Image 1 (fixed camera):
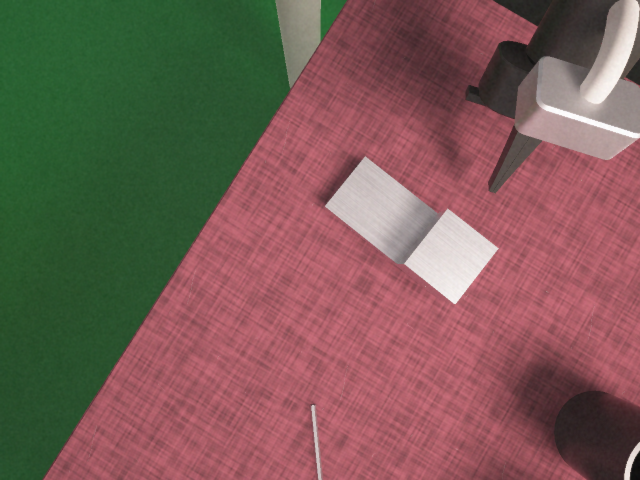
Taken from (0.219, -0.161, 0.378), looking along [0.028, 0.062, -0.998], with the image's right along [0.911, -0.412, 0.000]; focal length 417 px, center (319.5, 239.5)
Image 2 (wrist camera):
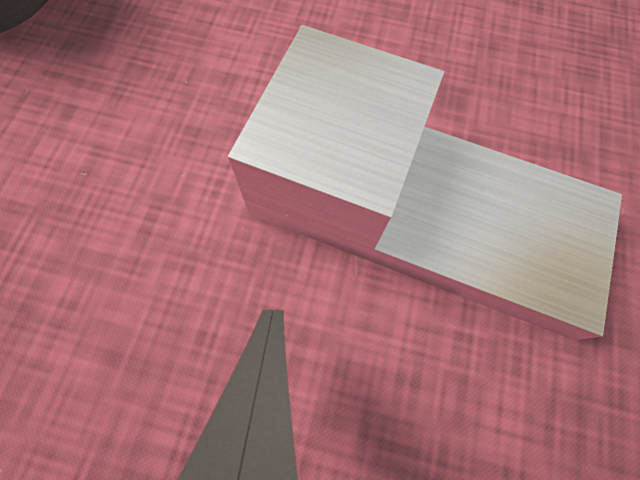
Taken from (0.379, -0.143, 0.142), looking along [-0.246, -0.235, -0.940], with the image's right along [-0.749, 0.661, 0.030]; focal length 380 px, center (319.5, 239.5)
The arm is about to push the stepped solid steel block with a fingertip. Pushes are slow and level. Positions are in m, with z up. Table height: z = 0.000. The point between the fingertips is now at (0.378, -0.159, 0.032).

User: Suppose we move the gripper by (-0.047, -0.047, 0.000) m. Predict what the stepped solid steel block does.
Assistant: It slides, and turns clockwise by about 20° (seen from above).

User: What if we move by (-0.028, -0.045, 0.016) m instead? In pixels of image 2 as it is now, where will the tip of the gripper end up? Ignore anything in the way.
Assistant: (246, 139)

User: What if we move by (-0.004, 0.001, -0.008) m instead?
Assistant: (288, 325)

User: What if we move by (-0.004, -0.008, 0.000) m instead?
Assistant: (266, 296)

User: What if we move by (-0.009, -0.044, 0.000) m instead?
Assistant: (206, 203)

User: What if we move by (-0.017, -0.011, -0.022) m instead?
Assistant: (296, 279)

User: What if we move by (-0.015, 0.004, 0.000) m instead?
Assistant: (320, 304)
